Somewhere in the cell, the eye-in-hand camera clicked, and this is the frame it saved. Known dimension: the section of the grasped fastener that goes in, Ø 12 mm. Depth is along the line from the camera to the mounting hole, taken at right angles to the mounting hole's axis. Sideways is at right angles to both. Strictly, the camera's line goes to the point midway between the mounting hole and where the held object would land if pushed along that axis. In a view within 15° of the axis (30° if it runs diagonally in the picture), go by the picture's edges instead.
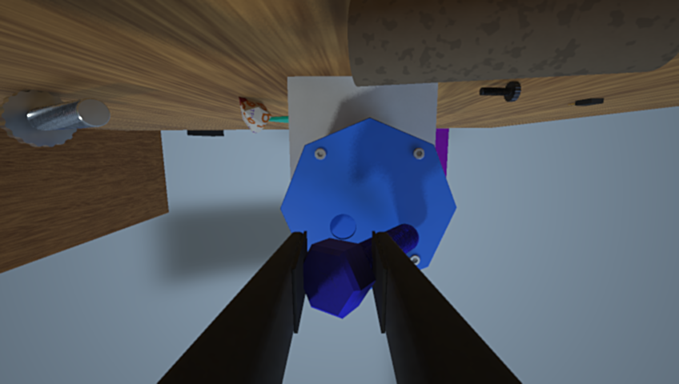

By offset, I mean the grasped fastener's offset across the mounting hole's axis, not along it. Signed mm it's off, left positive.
-25 mm
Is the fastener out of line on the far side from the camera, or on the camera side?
On the far side from the camera, 12 mm.
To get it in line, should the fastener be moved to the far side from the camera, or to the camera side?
To the camera side, 12 mm.
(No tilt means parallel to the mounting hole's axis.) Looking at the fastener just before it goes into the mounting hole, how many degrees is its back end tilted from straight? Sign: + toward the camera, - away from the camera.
+18°
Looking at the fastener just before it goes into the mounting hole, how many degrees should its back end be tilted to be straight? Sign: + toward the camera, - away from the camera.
-18°
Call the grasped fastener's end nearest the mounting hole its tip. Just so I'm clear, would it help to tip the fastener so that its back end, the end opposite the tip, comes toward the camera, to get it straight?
No
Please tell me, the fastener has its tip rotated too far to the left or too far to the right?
Too far to the right.
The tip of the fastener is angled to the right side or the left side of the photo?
It is angled to the right side.
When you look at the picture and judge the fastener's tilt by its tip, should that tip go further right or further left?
The tip should go further left.
